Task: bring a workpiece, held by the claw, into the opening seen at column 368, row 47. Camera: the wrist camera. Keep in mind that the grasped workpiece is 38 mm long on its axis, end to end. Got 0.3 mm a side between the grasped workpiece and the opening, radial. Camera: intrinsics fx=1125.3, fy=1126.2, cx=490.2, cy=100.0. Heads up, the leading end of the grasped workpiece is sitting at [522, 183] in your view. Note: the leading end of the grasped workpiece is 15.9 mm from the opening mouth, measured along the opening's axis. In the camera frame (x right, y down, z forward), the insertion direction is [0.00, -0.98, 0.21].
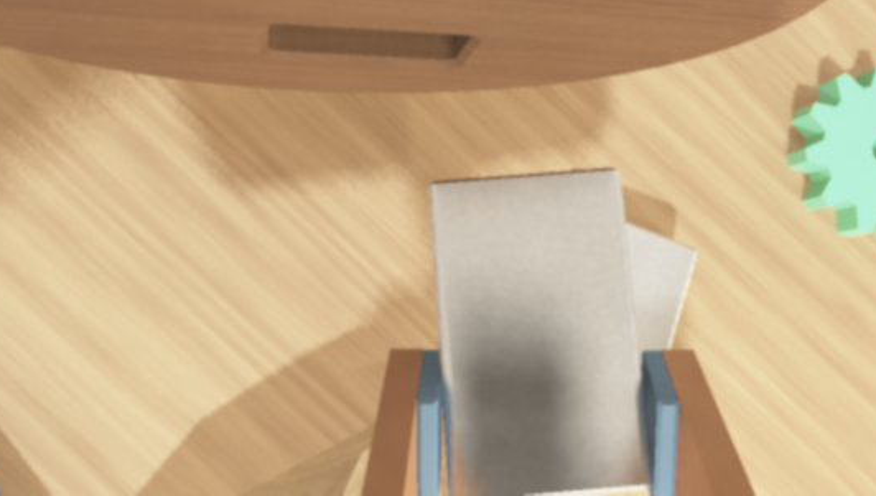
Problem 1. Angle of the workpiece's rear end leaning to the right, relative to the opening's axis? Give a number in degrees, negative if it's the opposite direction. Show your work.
Tip at [522, 183]
30 mm back along its center line: [543, 424]
If it were straight, that would be at [522, 424]
The difference has a component of 19.9 px to the right
At about 8.09 px/mm, that's 19.9 / 8.09 = 2.5 mm
Its rear end leans asin(2.5 / 30) = 5° that way, so its tip points to the left
Answer: 5
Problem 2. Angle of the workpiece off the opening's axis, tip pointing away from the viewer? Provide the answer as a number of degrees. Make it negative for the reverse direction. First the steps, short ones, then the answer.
Tip at [522, 183]
30 mm back along its center line: [543, 424]
If it were straight, that would be at [522, 424]
The difference has a component of 1.0 px toward the viewer
At about 0.85 px/mm, that's 1.0 / 0.85 = 1.2 mm
Its rear end leans asin(1.2 / 30) = 2° that way, so its tip points away from the viewer
Answer: 2
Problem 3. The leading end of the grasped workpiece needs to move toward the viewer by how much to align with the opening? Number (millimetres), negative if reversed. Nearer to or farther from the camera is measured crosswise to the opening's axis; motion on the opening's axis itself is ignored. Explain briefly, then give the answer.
Tip at [522, 183], opening at [368, 47]
Gap along the axis ≈ 15.9 mm
Pushed straight in, it lands at [521, 63]
Its miss has a component of 13.7 px away from the viewer
Scale that way ≈ 1.93 px/mm
Offset = 13.7 / 1.93 = 7.1 mm
Answer: 7.1
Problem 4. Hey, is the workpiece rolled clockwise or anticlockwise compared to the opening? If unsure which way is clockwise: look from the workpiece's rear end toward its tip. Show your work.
Across its tip, its midline runs from [433, 190] to [610, 176]
Matched to the opening, that would run from [434, 187] to [606, 179]
So it's rolled about 12° anticlockwise
Answer: anticlockwise
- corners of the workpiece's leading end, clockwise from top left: [431, 181], [616, 166], [604, 185], [436, 198]
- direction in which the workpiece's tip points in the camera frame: [-0.08, -0.97, 0.24]
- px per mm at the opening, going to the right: 8.0
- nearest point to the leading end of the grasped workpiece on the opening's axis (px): [364, 173]
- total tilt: 5°
